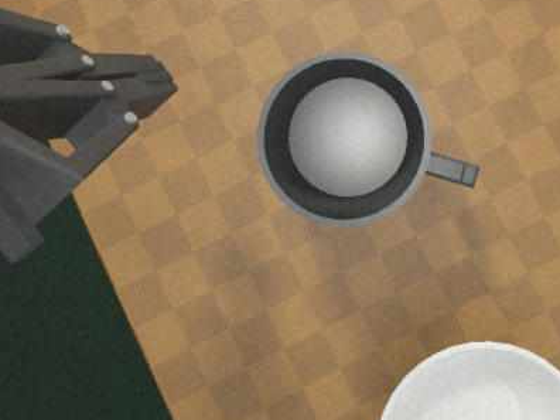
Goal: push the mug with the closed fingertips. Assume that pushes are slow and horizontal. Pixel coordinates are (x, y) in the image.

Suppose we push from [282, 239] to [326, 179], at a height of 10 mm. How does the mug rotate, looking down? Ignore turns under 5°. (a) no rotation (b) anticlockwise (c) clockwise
a
